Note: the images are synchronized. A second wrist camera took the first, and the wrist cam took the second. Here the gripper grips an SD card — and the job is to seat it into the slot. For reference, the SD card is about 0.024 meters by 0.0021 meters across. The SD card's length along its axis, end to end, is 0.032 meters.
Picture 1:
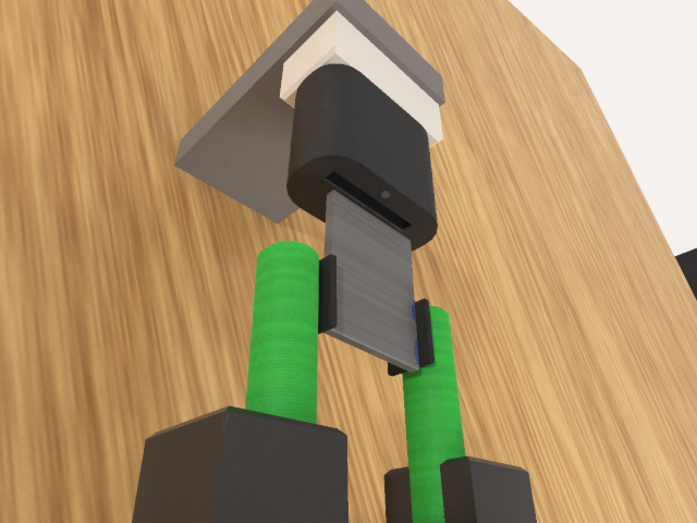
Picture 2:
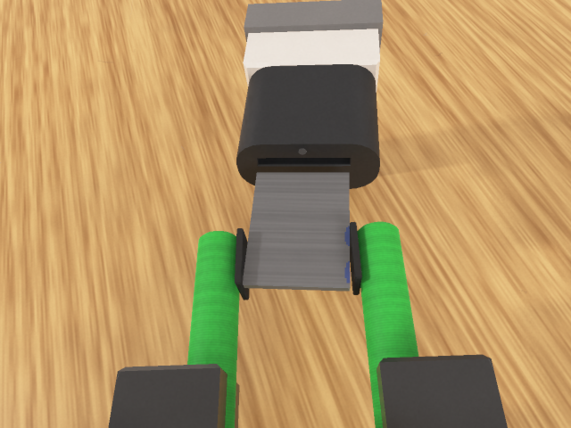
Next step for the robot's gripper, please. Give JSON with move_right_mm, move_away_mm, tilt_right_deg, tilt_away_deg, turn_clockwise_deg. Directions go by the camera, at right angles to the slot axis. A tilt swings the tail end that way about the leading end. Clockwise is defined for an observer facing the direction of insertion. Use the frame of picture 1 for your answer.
{"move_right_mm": 0.0, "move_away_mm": -0.1, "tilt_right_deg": 0, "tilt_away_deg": 0, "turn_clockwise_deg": 0}
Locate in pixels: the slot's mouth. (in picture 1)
(370, 203)
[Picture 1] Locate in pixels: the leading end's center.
(370, 218)
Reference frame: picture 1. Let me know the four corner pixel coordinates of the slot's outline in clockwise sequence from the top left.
(325, 179), (334, 172), (411, 225), (402, 231)
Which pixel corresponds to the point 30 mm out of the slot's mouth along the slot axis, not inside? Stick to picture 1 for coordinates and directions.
(372, 322)
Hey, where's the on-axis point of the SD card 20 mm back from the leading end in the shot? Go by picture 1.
(372, 296)
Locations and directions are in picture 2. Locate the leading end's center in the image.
(302, 174)
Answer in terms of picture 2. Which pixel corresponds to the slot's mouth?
(303, 162)
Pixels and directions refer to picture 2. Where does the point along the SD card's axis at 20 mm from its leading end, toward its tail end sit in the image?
(298, 241)
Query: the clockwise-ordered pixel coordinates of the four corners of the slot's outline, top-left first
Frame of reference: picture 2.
(256, 158), (350, 158), (349, 165), (258, 165)
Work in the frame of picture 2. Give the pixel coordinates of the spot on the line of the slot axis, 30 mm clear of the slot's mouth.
(297, 263)
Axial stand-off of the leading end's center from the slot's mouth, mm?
4.1 mm
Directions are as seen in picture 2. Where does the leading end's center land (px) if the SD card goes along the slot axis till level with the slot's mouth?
(303, 162)
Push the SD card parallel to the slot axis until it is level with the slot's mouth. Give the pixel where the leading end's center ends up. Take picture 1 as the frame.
(370, 203)
